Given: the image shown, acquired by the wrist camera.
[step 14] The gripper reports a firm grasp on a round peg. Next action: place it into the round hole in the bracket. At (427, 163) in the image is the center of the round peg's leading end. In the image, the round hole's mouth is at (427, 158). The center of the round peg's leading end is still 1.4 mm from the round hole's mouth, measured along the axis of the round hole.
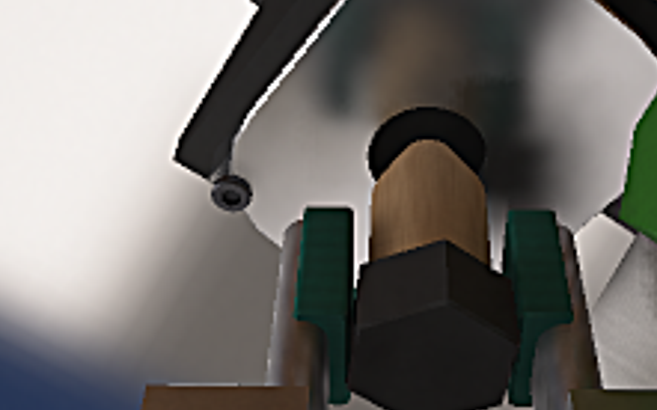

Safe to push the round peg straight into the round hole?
Yes. It's lined up and straight, so guide it straight in.
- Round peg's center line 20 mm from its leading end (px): (429, 246)
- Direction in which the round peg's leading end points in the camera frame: [-0.01, -0.68, 0.74]
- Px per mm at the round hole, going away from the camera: 5.3
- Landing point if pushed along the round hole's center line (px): (427, 157)
